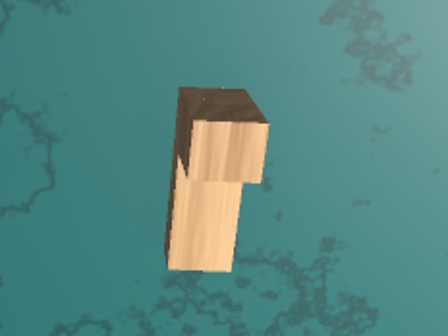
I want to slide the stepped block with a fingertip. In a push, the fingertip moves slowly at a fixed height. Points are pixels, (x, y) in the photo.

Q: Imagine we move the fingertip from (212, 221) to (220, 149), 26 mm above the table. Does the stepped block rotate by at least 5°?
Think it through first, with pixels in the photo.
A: In the photo, it goes mostly up.
The center of mass is at (210, 167). Projected to the push's height, it's at (215, 180).
The push's line passes through the center of mass.
Pushing up, through the center of mass, slides it with almost no turn.
Answer: No.
